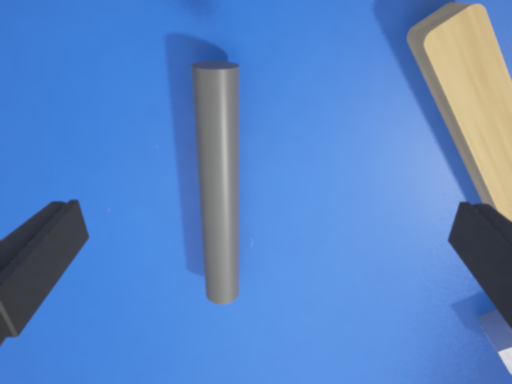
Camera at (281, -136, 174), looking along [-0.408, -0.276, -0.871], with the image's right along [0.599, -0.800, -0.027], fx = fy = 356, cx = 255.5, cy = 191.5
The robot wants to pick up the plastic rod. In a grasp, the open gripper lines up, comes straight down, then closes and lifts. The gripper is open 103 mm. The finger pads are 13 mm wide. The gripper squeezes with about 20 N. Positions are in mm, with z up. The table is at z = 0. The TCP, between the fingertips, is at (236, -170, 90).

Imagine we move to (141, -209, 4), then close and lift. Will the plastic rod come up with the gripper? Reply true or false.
true
